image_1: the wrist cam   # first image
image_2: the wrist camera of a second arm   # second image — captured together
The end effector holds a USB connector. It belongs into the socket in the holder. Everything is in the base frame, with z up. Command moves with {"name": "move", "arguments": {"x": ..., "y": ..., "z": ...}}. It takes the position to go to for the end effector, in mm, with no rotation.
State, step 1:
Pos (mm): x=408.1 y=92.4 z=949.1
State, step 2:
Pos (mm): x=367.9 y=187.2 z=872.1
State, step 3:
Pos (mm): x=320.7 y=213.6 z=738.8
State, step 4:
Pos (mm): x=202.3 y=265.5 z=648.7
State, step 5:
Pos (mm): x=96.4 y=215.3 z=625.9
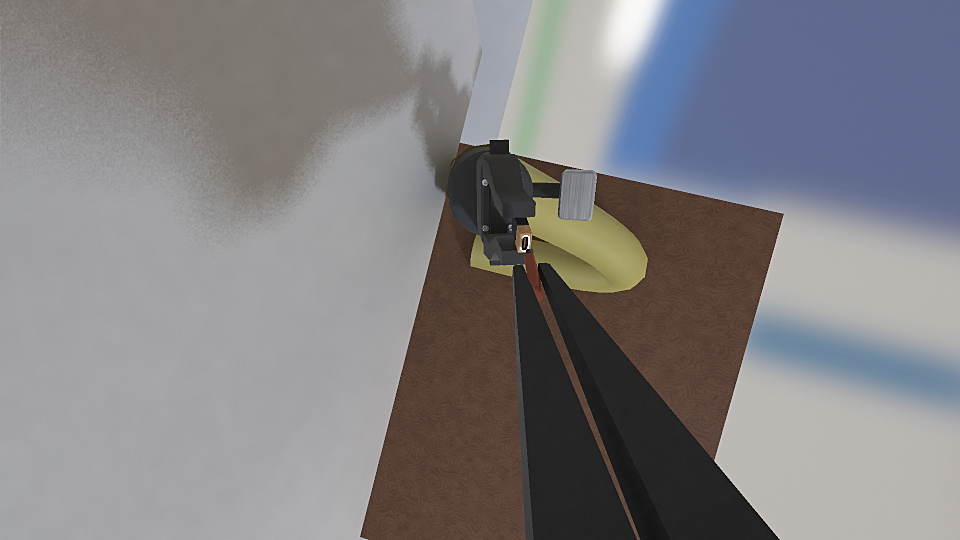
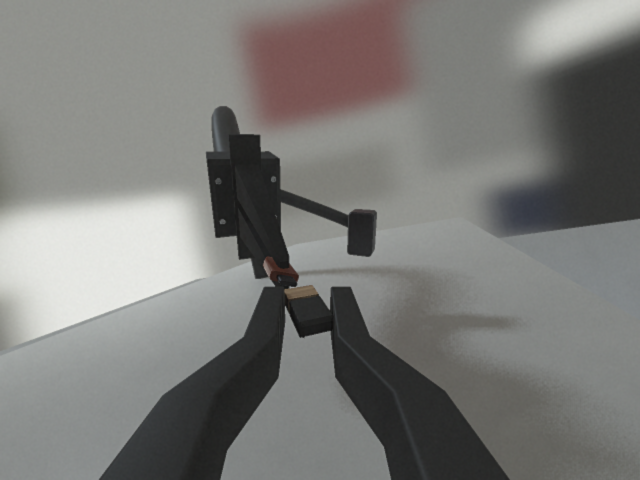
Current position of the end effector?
x=96.4 y=215.3 z=625.9
